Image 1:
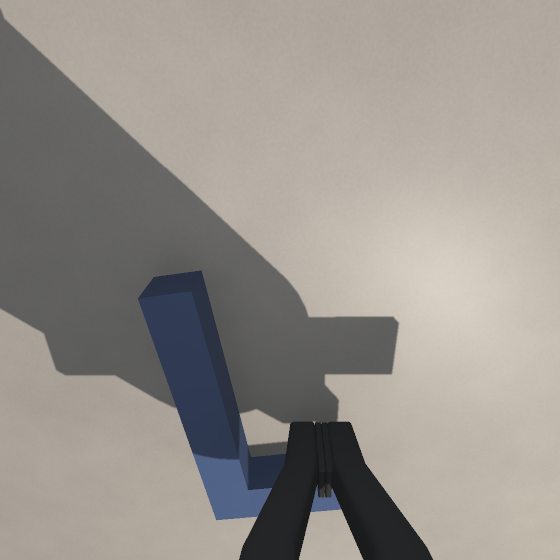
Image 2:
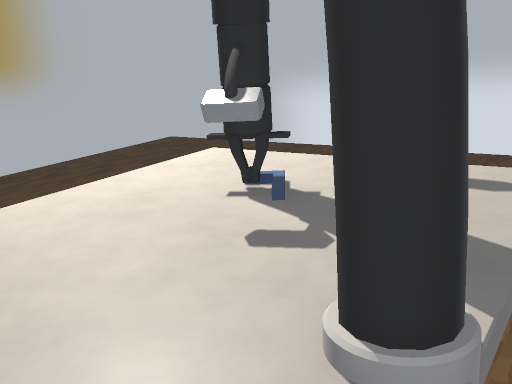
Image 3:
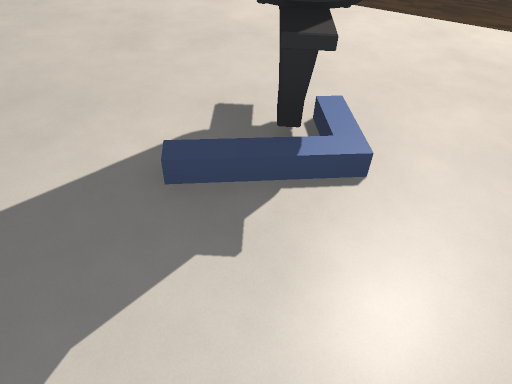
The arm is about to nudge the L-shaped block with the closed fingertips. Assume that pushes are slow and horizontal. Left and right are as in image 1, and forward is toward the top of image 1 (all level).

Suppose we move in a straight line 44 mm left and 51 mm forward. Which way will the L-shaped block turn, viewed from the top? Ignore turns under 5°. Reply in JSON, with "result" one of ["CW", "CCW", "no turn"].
{"result": "CCW"}

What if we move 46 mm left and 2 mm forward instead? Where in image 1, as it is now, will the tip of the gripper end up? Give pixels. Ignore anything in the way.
[190, 428]
